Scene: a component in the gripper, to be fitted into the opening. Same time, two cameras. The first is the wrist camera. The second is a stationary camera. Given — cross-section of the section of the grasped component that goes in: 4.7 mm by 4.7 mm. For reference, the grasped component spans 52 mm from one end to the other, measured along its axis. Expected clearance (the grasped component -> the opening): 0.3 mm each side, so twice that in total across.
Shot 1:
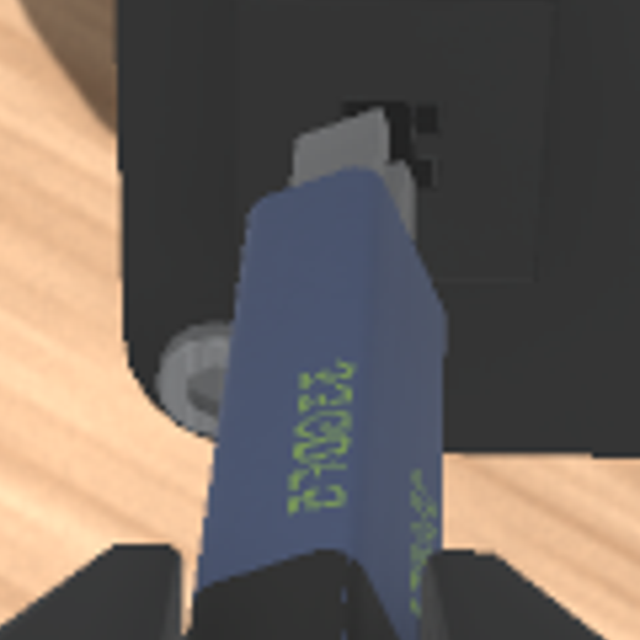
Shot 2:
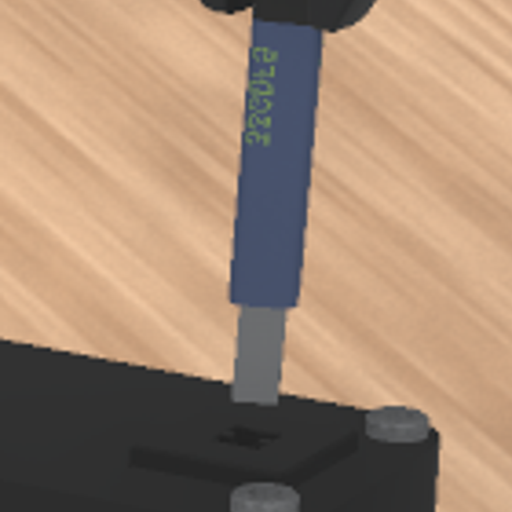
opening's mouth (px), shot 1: [390, 147]
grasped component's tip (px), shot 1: [355, 158]
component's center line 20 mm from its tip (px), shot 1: [340, 360]
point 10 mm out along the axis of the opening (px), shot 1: [393, 239]
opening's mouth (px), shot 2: [246, 437]
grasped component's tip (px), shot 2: [255, 395]
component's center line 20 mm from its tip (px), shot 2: [271, 216]
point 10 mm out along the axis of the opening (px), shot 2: [251, 347]
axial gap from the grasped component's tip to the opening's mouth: 5.6 mm
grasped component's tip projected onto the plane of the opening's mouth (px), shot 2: [252, 446]
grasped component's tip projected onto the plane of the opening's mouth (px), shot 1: [355, 108]
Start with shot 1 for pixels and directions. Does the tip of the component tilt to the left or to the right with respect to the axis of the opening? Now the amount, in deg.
right, 2 deg
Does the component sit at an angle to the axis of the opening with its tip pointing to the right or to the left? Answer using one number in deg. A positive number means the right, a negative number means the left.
2
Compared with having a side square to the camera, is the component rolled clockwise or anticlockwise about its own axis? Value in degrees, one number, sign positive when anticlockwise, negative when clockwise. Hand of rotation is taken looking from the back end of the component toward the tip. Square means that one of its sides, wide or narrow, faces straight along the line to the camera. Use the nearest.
27
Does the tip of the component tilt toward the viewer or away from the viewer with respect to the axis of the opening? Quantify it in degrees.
away, 1 deg
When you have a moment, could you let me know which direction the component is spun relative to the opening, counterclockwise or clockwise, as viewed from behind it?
Counterclockwise
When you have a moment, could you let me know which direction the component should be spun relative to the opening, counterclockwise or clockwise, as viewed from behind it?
Clockwise
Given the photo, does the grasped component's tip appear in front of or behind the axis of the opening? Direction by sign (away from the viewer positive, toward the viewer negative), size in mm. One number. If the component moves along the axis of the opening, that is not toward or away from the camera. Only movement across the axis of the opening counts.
-2.4
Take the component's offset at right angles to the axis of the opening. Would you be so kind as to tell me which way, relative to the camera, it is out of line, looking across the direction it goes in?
Toward the camera
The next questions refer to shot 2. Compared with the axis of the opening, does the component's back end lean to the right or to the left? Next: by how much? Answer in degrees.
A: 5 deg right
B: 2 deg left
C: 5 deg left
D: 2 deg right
D
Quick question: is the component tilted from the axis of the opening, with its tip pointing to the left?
yes
